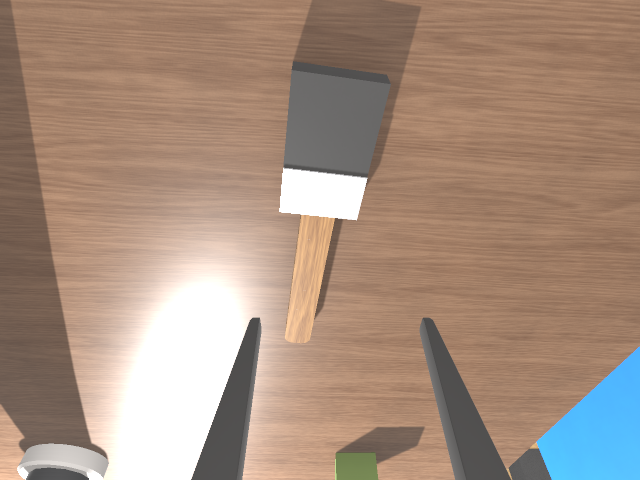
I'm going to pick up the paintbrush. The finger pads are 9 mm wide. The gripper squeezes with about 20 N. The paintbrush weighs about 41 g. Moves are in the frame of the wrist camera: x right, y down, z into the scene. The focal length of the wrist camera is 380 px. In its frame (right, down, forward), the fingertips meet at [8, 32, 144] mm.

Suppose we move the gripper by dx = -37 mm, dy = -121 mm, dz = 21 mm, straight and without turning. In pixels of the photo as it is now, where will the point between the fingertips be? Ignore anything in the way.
[252, 34]

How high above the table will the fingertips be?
-12 mm

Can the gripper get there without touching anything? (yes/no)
no

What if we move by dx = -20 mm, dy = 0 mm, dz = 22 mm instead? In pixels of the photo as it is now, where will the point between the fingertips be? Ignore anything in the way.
[291, 312]

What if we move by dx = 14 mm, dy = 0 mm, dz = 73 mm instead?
[357, 295]

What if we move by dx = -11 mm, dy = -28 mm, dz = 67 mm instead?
[314, 246]

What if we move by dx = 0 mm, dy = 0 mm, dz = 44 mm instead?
[336, 304]

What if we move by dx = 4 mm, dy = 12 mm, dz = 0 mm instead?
[351, 354]

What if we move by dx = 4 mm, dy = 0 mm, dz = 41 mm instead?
[345, 304]
